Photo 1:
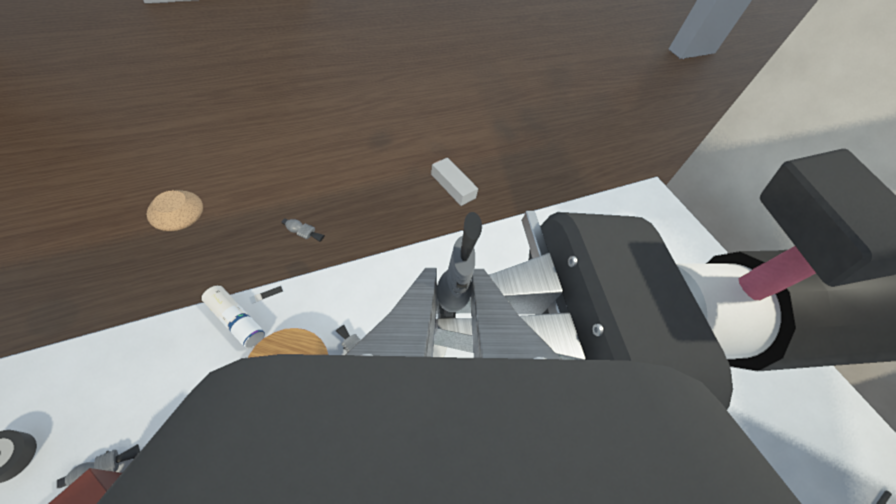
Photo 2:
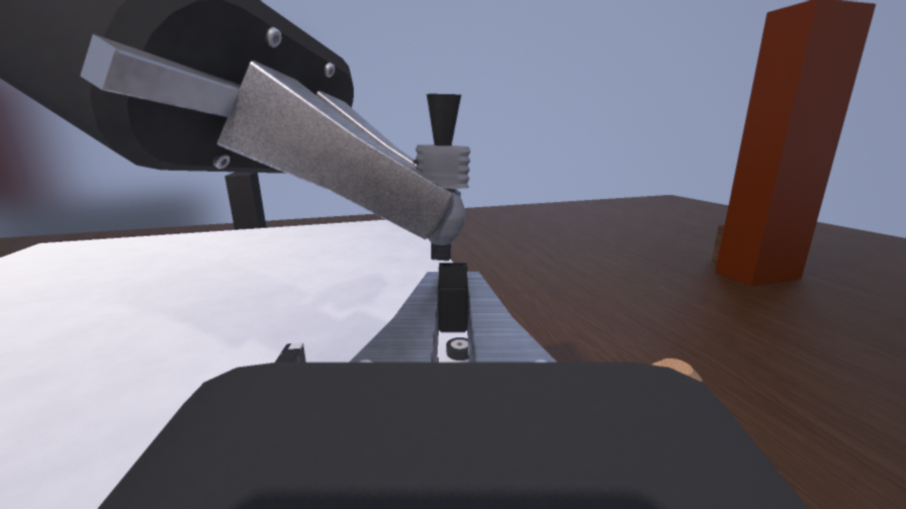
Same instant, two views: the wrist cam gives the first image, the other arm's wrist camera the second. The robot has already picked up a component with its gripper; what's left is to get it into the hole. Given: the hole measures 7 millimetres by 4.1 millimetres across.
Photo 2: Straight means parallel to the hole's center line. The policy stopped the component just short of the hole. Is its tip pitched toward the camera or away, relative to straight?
Its tip is pitched away from the camera.
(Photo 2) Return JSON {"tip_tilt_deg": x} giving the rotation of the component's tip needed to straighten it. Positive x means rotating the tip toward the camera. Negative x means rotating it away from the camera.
{"tip_tilt_deg": 7}
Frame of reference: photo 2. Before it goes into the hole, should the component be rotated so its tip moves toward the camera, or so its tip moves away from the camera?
It should be rotated so its tip moves toward the camera.
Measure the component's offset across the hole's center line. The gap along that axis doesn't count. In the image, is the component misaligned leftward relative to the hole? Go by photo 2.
Yes
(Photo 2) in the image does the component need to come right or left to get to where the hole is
right
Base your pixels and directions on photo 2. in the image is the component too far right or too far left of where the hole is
too far left
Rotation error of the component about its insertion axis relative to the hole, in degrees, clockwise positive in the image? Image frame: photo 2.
+9
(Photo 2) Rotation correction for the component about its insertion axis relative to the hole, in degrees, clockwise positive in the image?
-9
